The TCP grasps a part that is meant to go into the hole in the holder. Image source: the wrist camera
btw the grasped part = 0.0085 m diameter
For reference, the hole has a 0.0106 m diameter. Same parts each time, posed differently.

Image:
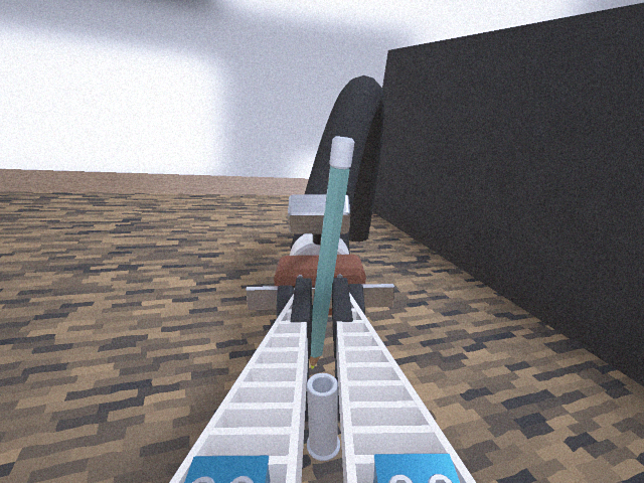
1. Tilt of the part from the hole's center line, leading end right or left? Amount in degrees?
left, 8 degrees
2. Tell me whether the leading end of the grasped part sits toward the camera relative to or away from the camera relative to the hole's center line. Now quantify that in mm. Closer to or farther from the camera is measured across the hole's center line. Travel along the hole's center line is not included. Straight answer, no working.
toward, 0.1 mm
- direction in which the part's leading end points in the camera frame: [-0.12, 0.92, 0.38]

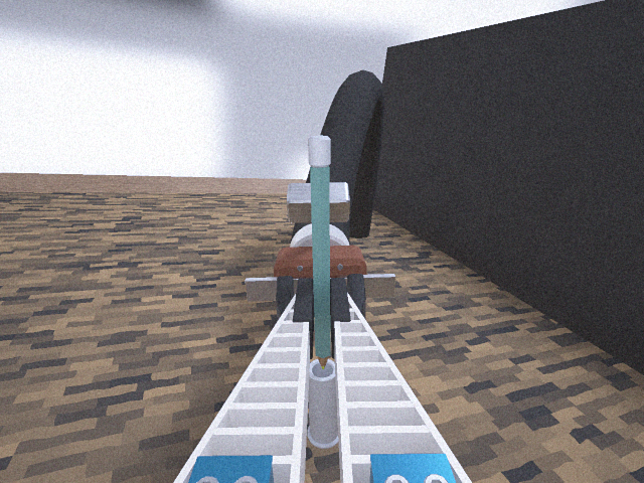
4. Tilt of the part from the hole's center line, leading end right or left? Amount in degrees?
left, 1 degree
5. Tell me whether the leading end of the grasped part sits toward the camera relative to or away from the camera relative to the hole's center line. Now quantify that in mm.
toward, 0.3 mm
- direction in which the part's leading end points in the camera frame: [0.02, 0.92, 0.38]

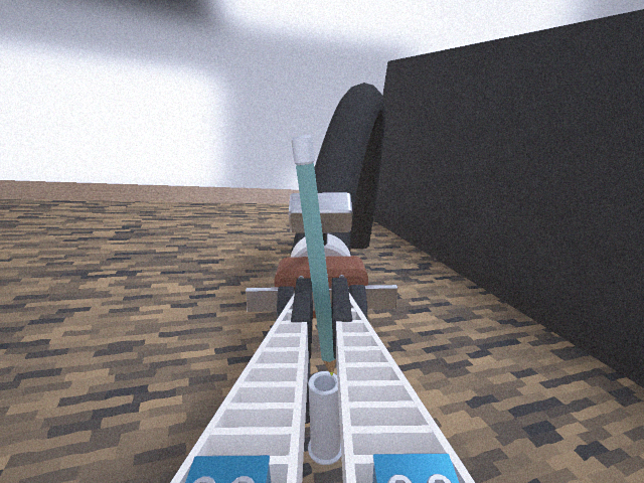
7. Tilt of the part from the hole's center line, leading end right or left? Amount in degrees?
right, 6 degrees
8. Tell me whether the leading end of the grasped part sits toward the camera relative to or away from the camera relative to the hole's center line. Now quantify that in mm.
toward, 0.1 mm
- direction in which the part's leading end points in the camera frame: [0.12, 0.96, 0.26]

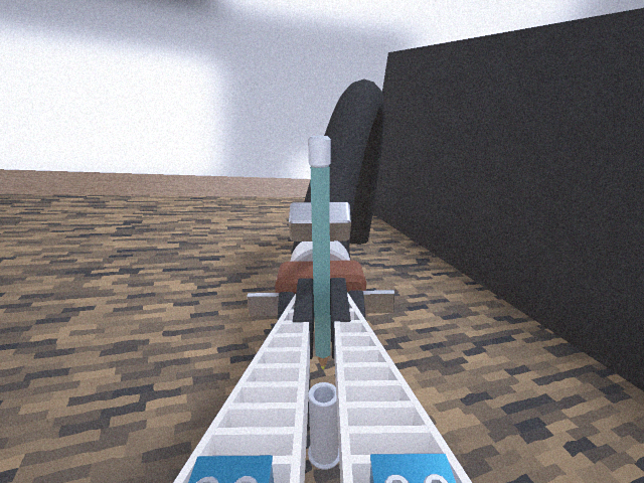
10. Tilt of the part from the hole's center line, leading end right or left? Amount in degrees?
0 degrees
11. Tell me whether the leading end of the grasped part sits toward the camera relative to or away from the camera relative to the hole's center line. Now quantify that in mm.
0.0 mm
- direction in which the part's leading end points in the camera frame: [0.02, 0.92, 0.38]

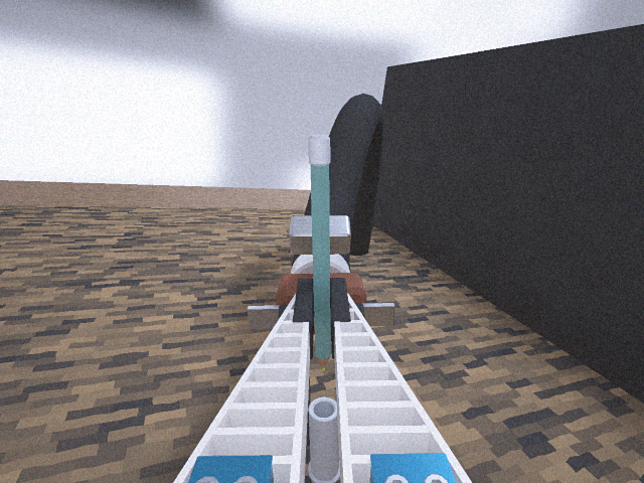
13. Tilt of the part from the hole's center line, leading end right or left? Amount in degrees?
0 degrees
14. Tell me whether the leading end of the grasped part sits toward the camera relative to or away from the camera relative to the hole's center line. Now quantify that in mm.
away, 1.0 mm
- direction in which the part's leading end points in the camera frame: [0.02, 0.94, 0.35]

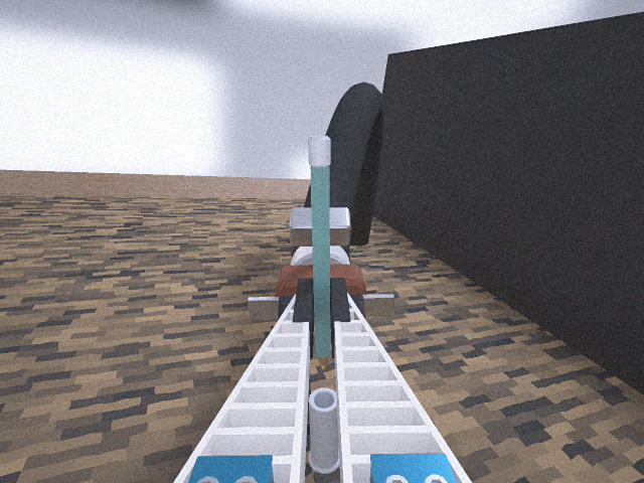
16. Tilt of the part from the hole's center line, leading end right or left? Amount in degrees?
0 degrees
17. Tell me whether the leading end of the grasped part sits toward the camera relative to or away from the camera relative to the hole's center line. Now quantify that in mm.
toward, 0.6 mm
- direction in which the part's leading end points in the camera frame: [0.02, 0.92, 0.38]

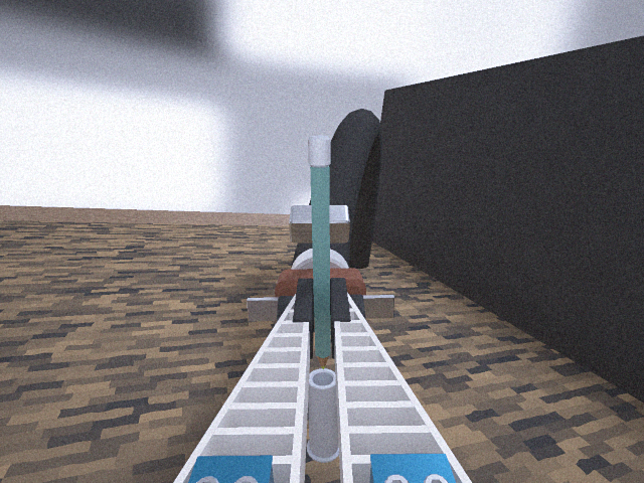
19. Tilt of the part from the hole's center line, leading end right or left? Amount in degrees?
0 degrees
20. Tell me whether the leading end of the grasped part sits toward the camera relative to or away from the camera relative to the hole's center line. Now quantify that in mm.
toward, 1.5 mm
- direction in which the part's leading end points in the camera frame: [0.02, 0.92, 0.38]

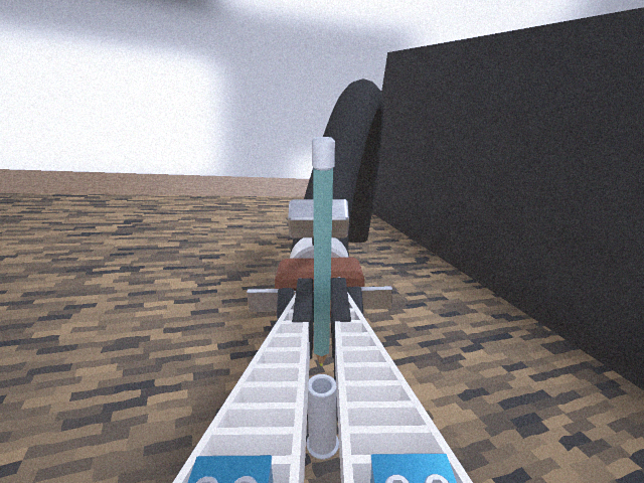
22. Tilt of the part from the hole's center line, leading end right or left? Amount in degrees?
left, 1 degree
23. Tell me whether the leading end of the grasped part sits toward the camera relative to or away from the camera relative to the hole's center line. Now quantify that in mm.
toward, 2.8 mm
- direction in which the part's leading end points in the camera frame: [-0.01, 0.90, 0.43]
